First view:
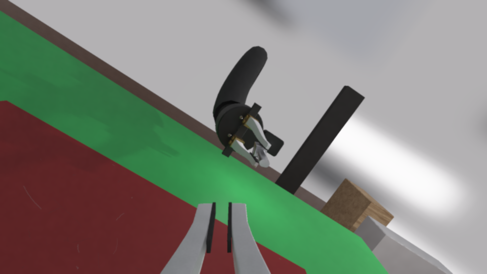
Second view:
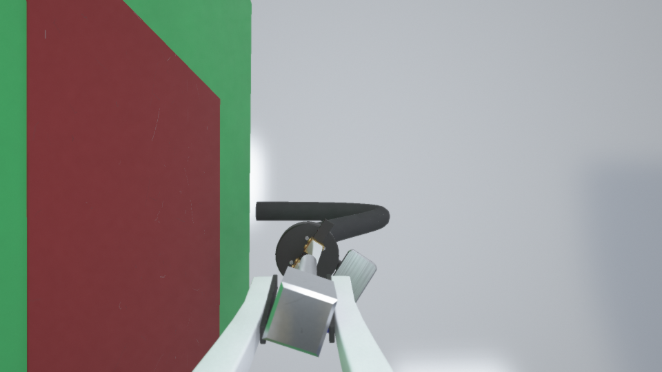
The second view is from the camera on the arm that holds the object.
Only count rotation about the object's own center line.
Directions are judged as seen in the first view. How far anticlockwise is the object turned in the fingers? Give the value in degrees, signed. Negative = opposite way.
18.7

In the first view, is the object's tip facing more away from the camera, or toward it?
Toward

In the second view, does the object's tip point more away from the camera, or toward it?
Away
